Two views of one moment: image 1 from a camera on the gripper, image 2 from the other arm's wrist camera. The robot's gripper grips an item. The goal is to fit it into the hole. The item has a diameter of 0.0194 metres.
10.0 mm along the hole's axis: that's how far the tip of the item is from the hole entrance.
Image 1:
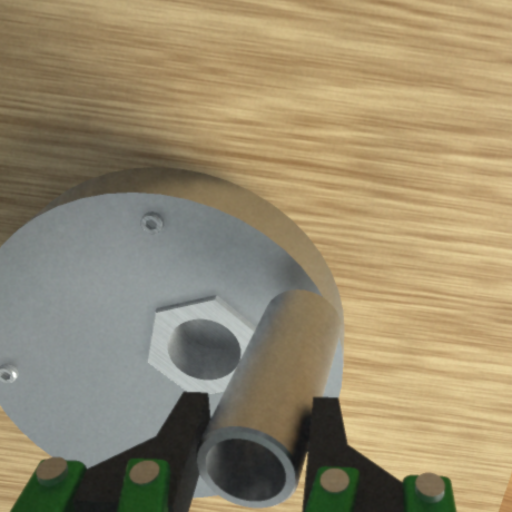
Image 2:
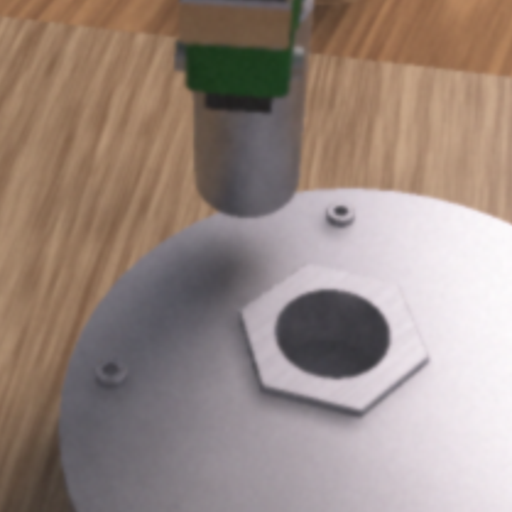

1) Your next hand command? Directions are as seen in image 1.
Tilt the item's tail end 7° right and 2° closer to the camera, pivoting on its leading end. Move the item 22.7 mm left and 23.1 mm farther from the camera. Then guide it straight in.
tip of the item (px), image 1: [302, 323]
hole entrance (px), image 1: [204, 350]
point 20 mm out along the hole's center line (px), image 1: [185, 400]
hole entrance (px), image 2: [332, 332]
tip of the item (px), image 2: [246, 176]
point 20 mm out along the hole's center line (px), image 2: [340, 254]
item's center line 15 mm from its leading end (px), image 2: [248, 123]
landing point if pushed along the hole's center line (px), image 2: [245, 214]
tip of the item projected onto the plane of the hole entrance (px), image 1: [305, 301]

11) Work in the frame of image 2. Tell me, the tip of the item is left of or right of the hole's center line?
left

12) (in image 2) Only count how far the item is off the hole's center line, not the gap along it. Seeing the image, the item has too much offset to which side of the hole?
The left
